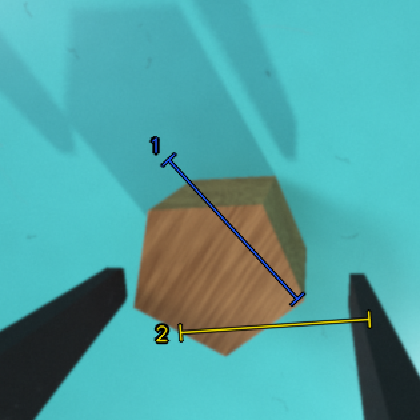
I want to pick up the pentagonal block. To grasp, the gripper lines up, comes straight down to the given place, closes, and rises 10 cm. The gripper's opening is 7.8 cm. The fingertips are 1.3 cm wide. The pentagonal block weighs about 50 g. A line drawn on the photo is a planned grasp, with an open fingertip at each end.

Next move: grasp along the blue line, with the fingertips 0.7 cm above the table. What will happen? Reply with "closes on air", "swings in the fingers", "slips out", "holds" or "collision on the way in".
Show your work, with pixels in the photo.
Open fingertips: (168, 159) and (297, 299)
Way in: clear.
The fingers overlap it by 3.2 cm from their tips.
Width at the pads: 5.3 cm
Once gripped, the pads press on it head-on.
Weight: about 50 g
Center of mass: (229, 252), 0.3 cm horizontally from the middle of where it's gripped
The pads can hold that.
Answer: holds
